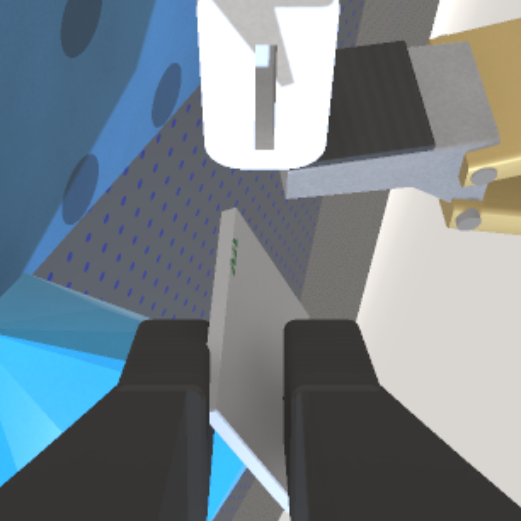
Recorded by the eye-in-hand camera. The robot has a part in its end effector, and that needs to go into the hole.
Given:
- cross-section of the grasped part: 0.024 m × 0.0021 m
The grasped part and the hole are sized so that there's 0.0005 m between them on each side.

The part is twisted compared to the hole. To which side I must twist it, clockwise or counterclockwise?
Clockwise
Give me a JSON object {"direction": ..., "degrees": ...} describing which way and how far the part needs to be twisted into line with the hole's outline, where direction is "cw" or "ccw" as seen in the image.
{"direction": "cw", "degrees": 26}
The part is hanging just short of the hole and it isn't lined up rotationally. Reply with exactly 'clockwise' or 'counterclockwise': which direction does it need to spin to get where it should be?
clockwise
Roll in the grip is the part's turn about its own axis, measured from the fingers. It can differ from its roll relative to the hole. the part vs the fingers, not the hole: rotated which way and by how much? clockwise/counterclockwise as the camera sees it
counterclockwise, 26°
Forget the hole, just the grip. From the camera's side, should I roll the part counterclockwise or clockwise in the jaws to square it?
clockwise
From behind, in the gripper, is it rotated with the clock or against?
against
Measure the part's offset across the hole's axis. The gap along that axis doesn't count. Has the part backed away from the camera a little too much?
No
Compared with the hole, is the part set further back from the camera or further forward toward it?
Further forward
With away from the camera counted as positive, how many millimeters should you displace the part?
1.2 mm
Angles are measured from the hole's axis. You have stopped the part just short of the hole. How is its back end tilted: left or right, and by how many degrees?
Left, 3°
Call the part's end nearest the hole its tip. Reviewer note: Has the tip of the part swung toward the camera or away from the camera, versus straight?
The tip has swung 12° away from the camera.
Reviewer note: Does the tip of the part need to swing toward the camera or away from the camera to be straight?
The tip needs to swing 12° toward the camera.
